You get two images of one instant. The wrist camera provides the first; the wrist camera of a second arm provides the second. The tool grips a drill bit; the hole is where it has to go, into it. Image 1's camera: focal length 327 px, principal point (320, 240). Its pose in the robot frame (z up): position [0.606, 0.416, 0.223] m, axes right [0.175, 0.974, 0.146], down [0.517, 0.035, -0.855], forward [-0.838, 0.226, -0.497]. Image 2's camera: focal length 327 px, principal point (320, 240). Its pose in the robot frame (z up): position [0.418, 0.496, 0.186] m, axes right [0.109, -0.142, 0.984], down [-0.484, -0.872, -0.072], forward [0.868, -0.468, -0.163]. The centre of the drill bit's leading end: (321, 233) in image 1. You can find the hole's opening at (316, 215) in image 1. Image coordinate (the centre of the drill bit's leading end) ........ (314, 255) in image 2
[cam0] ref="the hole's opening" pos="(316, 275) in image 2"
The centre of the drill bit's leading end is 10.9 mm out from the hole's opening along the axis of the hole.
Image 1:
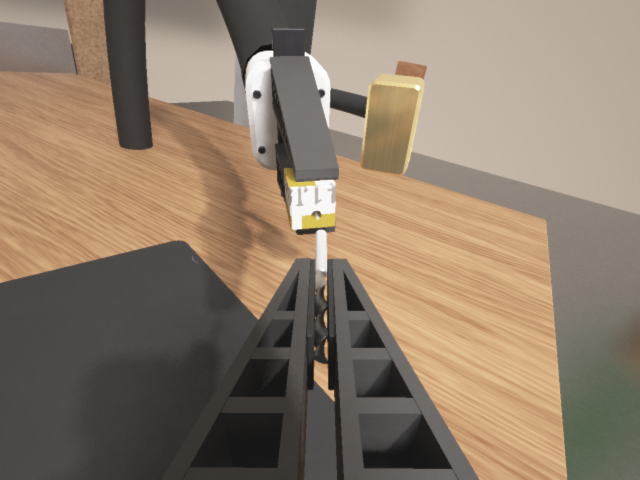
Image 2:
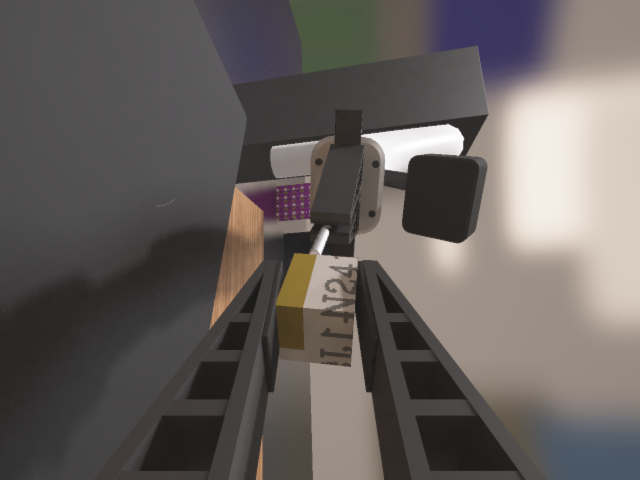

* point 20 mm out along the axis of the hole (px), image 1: (326, 241)
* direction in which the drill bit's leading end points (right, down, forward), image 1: [0.01, -0.49, 0.87]
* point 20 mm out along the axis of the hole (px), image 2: (324, 241)
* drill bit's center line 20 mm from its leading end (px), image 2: (322, 236)
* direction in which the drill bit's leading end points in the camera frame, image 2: [-0.14, 0.32, -0.94]
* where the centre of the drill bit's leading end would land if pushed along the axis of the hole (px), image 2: (308, 275)
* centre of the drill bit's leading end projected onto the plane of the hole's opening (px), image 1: (315, 220)

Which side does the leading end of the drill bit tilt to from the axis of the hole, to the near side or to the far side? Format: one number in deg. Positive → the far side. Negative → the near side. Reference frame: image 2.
-10

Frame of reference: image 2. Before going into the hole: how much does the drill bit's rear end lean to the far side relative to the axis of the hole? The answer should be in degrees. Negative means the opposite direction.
+10

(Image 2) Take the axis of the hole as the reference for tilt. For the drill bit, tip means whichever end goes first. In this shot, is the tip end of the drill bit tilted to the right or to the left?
It's tilted to the left.

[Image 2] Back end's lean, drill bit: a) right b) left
a

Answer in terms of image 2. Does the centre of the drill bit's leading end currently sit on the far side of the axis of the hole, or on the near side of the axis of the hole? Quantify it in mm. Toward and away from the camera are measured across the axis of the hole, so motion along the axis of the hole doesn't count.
0.6 mm to the far side

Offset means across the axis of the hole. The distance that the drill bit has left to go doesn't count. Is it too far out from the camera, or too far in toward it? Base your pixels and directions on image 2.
Too far out from the camera, 0.6 mm.
